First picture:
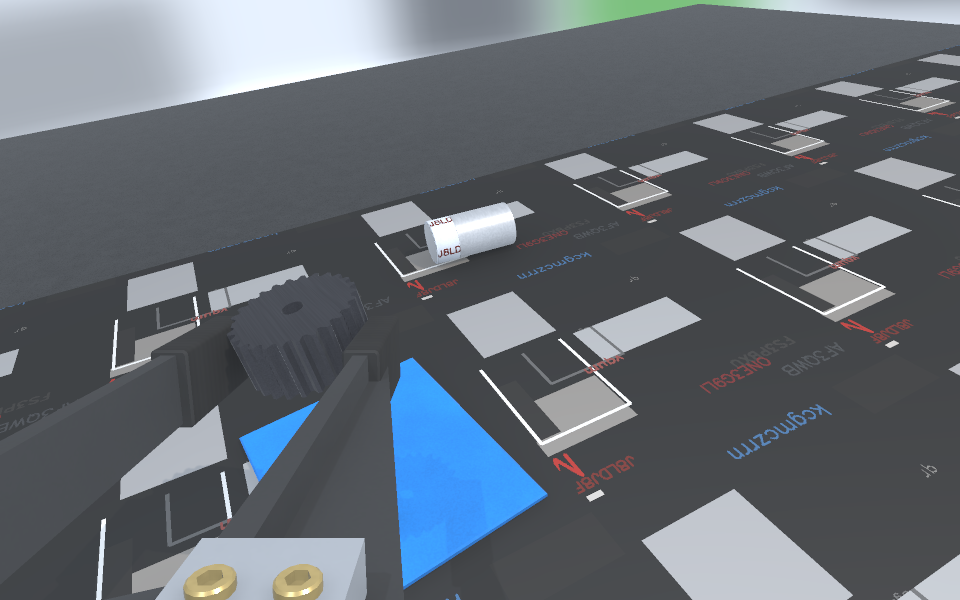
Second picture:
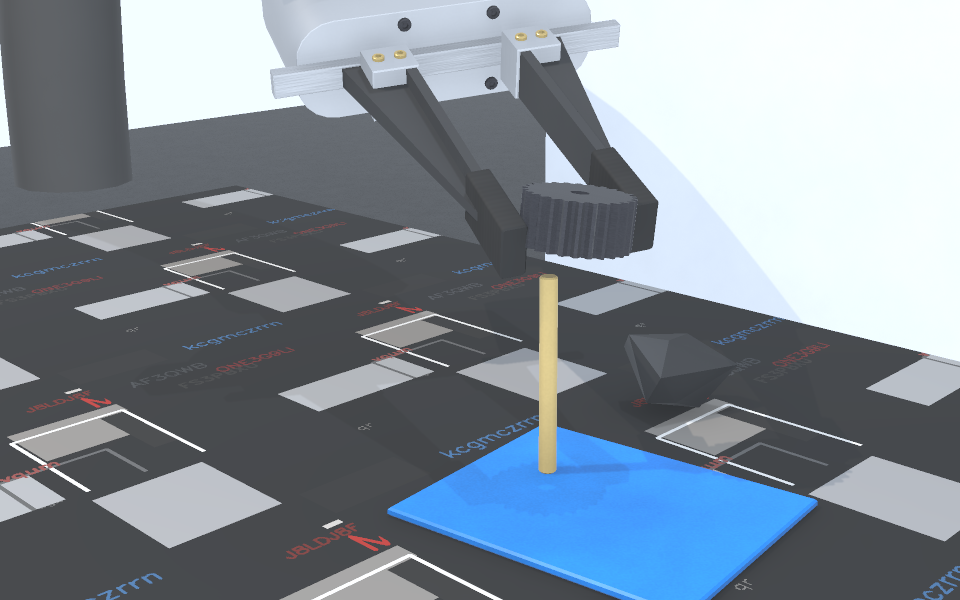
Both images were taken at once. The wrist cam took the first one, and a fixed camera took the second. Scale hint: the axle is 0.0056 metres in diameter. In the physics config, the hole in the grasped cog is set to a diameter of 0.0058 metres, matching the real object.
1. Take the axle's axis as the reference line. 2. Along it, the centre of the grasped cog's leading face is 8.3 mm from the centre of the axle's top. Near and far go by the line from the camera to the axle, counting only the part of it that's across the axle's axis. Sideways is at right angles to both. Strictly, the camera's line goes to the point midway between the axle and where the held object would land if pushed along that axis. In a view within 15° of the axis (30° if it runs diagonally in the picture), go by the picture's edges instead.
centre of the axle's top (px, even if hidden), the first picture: (350, 375)
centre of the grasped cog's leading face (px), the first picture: (314, 355)
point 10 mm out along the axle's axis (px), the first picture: (342, 347)
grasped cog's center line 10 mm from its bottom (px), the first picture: (301, 326)
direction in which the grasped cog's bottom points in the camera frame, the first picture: [0.20, 0.83, 0.53]
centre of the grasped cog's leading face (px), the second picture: (574, 246)
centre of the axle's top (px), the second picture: (548, 275)
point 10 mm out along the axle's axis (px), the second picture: (549, 243)
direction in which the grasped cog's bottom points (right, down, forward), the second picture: [-0.09, 0.96, 0.25]
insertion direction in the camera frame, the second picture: [0.01, 0.96, 0.30]
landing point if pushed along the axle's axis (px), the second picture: (573, 272)
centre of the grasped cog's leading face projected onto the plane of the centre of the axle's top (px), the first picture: (321, 379)
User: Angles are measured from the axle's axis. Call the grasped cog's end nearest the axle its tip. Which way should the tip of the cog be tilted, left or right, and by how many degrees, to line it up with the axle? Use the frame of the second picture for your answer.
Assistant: Right, 6 degrees
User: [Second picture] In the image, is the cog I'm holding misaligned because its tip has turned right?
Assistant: No
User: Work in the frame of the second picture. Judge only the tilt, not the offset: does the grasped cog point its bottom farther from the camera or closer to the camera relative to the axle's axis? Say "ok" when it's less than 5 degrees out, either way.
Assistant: ok
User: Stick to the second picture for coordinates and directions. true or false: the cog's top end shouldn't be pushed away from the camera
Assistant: true
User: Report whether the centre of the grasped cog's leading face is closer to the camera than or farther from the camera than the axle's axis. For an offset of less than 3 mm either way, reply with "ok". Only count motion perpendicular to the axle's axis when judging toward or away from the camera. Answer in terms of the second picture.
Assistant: farther
